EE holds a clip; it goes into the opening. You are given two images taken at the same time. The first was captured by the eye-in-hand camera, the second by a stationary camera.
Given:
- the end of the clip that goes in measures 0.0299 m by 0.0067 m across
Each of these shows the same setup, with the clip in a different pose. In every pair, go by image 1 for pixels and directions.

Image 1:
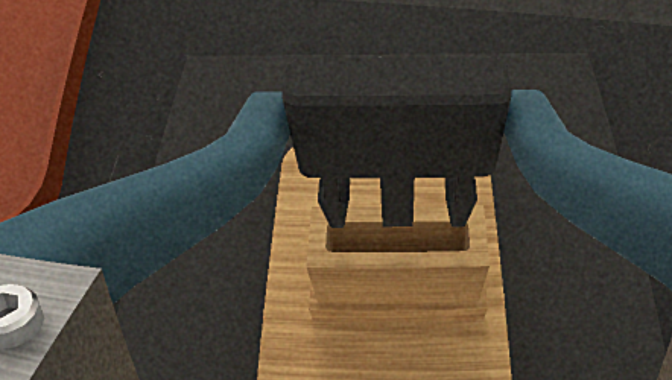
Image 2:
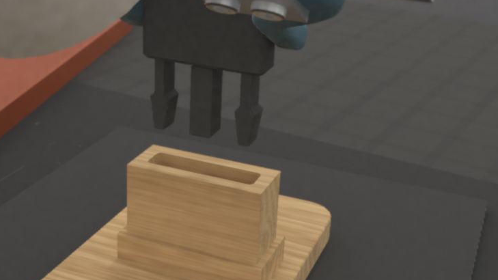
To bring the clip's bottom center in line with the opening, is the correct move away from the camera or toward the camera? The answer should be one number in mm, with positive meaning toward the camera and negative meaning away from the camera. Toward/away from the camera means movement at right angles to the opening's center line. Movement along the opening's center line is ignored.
0
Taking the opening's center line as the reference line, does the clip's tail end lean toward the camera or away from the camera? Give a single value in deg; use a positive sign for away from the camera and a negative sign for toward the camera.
0

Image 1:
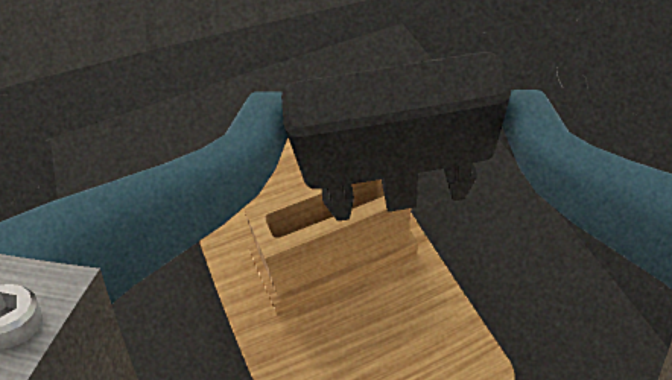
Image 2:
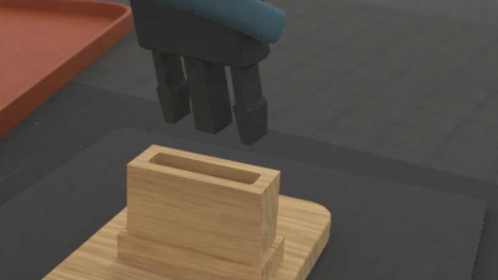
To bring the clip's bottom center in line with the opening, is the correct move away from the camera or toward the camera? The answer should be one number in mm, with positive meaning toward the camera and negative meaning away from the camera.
-12
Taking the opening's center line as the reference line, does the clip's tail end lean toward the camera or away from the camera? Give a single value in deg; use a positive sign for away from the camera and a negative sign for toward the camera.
-11

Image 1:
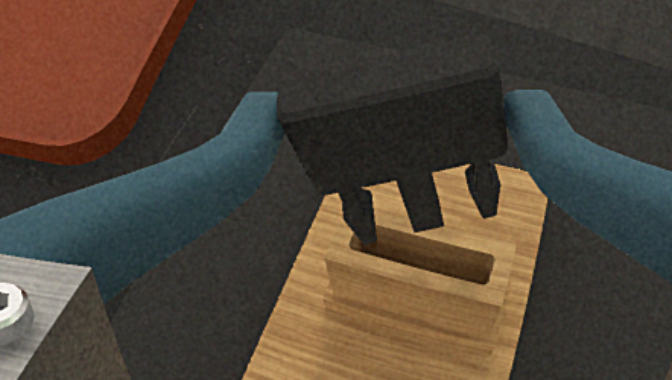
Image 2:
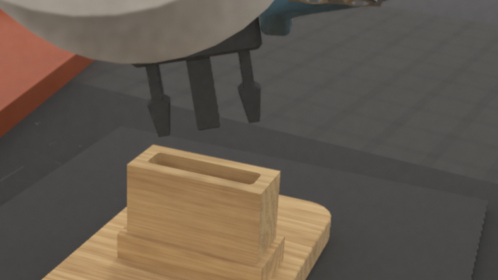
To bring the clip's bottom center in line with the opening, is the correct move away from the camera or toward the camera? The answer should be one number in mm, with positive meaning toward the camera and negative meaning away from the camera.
2
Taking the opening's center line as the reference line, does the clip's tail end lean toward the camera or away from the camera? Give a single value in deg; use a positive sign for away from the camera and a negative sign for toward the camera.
2

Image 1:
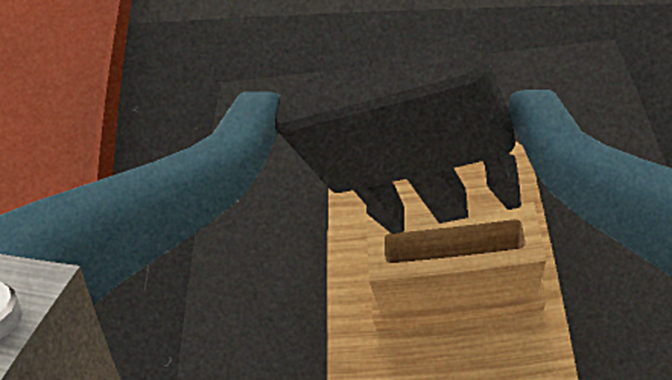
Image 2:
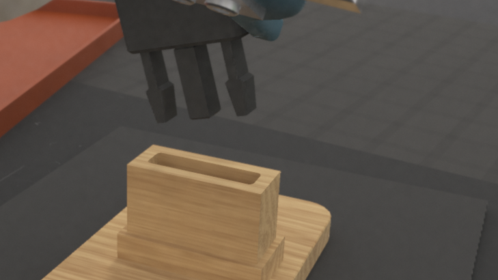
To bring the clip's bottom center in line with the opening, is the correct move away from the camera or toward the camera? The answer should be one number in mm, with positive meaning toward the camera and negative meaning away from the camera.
0
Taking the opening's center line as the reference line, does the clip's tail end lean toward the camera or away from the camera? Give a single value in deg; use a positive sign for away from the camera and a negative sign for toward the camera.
0

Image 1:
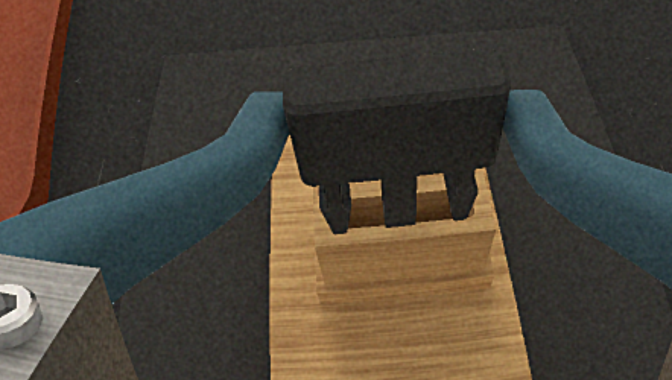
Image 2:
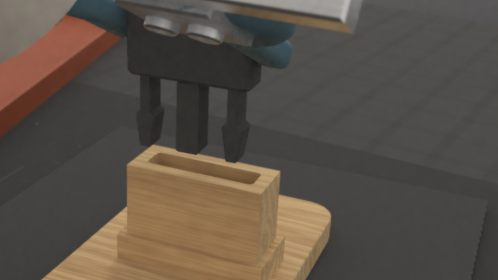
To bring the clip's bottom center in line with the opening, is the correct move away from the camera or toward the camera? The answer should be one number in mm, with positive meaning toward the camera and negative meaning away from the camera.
-5
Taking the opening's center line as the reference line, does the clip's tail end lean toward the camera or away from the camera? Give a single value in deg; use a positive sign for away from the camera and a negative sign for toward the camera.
0

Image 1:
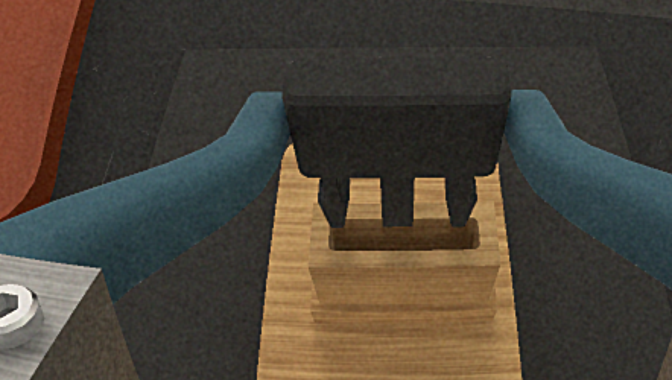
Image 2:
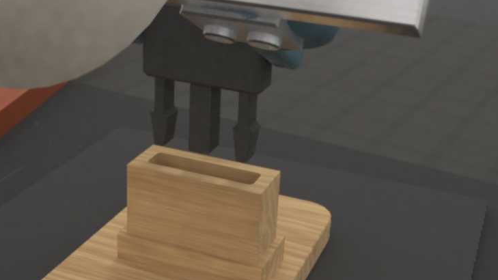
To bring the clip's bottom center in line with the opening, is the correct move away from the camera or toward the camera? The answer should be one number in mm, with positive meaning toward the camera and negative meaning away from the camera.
3
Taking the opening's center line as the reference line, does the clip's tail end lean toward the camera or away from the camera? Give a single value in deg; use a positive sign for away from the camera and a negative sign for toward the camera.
0
